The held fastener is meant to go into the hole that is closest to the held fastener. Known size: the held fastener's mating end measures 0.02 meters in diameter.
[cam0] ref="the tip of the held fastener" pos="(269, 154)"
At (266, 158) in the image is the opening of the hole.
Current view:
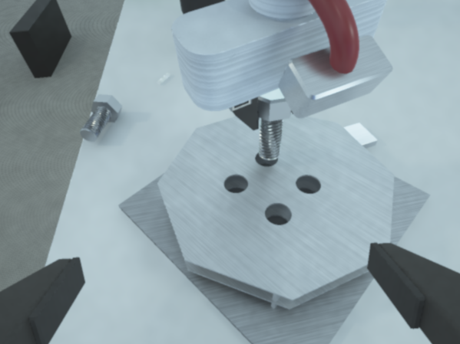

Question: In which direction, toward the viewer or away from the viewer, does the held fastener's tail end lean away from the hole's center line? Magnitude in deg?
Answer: Away, 10°
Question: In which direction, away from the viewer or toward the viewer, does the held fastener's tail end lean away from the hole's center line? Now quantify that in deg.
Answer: Away, 10°
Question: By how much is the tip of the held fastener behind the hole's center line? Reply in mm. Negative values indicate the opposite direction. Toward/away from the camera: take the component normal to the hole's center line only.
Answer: -1
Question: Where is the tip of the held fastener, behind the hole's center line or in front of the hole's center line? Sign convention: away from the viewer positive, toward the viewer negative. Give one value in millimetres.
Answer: -1
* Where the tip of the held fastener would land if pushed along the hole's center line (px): (268, 159)
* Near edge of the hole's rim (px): (265, 166)
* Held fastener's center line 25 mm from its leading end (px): (270, 131)
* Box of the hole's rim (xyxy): [255, 150, 278, 166]
